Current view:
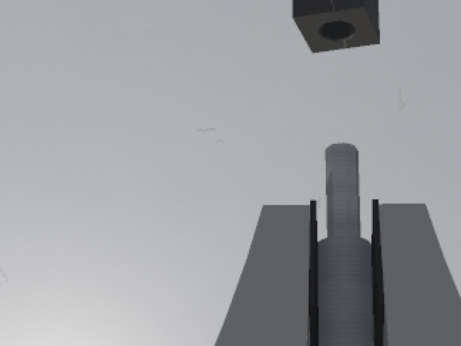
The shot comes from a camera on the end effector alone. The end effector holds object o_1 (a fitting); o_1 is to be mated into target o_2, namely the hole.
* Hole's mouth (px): (337, 31)
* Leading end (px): (341, 149)
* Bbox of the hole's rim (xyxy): [319, 21, 355, 40]
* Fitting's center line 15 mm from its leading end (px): (344, 266)
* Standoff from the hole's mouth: 16.1 mm
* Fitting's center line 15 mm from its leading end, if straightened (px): (345, 266)
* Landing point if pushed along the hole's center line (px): (338, 30)
